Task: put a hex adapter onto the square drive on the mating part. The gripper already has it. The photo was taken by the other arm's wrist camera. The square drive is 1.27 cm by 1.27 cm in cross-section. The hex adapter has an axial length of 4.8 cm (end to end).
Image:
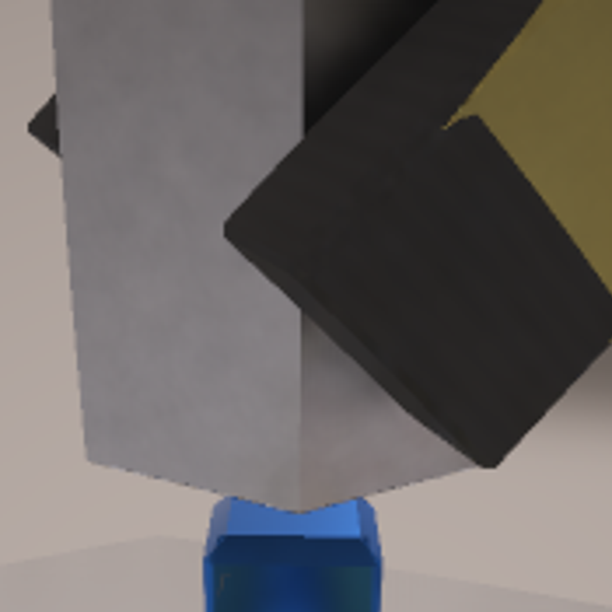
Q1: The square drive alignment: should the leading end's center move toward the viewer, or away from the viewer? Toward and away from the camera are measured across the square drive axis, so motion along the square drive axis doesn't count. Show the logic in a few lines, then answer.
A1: Leading end at (294, 411), square drive at (293, 512)
Gap along the axis ≈ 8.4 mm
Pushed straight on, it lands at (292, 522)
Its miss has a component of 9.9 px toward the viewer
Scale that way ≈ 4.77 px/mm
Offset = 9.9 / 4.77 = 2.1 mm
=> Away
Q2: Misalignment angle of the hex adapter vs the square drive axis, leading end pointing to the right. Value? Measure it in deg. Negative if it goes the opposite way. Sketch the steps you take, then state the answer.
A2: Leading end at (294, 411)
20 mm back along its center line: (295, 131)
If it were straight, that would be at (298, 127)
The difference has a component of 2.9 px to the left
At about 15.8 px/mm, that's 2.9 / 15.8 = 0.2 mm
Its tail end leans asin(0.2 / 20) = 1° that way, so its leading end points to the right
=> +1
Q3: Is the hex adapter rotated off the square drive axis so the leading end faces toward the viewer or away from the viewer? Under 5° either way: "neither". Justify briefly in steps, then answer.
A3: If it were straight, the hex adapter would be seen about 74° from end-on
It's seen about 66° from end-on
Its tail end leans 74 - 66 = 8° toward the viewer, so its leading end points away from the viewer
=> Away
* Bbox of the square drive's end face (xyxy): [217, 488, 368, 540]
